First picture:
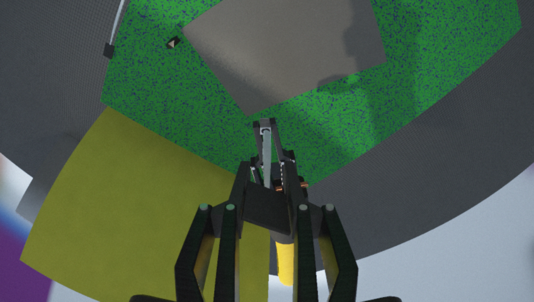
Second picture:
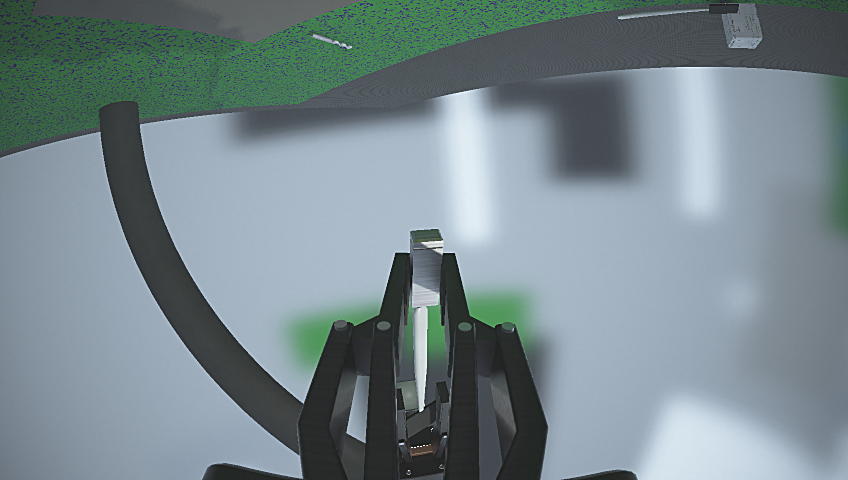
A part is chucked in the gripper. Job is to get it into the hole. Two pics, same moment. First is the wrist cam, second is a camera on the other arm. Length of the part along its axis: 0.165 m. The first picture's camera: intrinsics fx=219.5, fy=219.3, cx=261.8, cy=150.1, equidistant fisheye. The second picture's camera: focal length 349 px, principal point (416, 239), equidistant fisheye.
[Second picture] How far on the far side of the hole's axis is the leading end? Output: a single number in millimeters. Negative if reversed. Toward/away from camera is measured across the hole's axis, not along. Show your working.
The second picture: leading end at (419, 305), hole at (423, 300)
The first picture: leading end at (267, 131), hole at (265, 131)
Let g be the gap along the axis, d the offset away from the second picture's camera, and s the offset to the right in the second picture
s ≈ -1.7 mm
In the second picture it looks 2.8 mm out along the axis: 0.73 g - 0.68 d = 2.8
In the first picture it looks 0.6 mm out along the axis: 0.36 g - 0.93 d + 0.1 s = 0.6
Solving: g = 4.8 mm, d = 1.0 mm
Final answer: 1.0
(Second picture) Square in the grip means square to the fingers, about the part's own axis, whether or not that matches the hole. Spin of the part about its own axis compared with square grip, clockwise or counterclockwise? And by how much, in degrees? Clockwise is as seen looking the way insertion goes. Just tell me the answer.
25° clockwise
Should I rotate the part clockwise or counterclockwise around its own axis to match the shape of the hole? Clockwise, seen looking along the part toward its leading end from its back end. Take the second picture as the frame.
Counterclockwise
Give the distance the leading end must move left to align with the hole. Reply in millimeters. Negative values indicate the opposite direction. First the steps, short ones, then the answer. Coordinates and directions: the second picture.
Leading end at (419, 305), hole at (423, 300)
Gap along the axis ≈ 4.8 mm
Pushed straight in, it lands at (420, 299)
Its miss has a component of 3.2 px left
Scale that way ≈ 1.91 px/mm
Offset = 3.2 / 1.91 = 1.7 mm
Final answer: -1.7
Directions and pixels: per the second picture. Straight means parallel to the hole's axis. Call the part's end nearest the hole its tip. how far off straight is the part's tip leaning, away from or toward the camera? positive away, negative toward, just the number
-3°
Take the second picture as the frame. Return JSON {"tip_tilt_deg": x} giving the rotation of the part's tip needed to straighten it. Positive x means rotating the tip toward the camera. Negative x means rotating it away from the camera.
{"tip_tilt_deg": -3}
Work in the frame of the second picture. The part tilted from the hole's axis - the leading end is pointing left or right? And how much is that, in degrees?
2° left
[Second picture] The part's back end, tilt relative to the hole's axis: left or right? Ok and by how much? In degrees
2° right
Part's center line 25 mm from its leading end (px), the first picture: (267, 138)
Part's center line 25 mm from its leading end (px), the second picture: (420, 334)
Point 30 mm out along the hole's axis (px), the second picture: (421, 337)
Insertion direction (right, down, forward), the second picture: [0.03, -0.84, -0.55]
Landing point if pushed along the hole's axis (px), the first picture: (266, 130)
